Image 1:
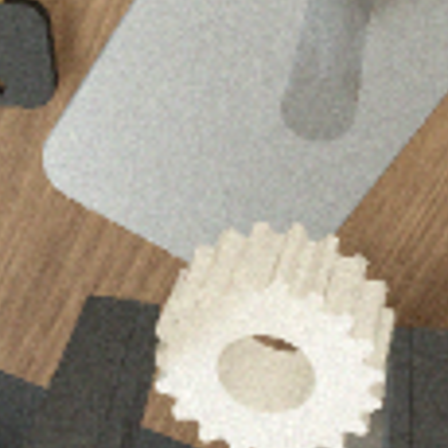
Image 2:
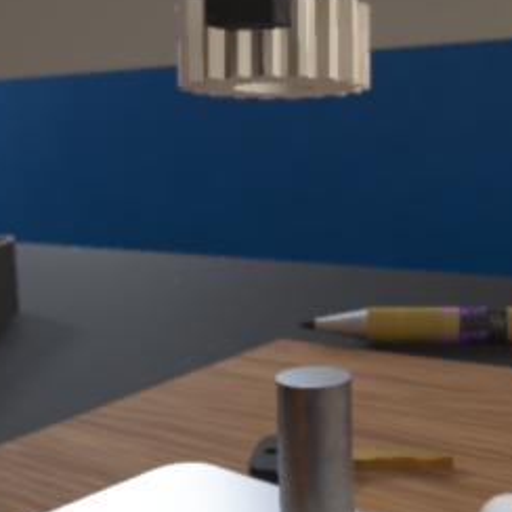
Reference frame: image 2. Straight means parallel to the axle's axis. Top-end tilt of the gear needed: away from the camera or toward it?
The top end needs tilting 4.0° toward the camera.

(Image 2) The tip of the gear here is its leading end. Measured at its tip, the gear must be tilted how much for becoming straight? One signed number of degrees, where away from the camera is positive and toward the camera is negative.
+4.0°

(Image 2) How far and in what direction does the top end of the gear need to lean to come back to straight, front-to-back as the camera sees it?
4.0° toward the camera

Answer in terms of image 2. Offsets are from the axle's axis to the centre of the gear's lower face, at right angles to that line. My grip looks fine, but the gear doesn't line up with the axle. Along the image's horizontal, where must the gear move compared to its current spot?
To the right of it.

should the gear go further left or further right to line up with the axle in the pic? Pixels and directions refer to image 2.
further right
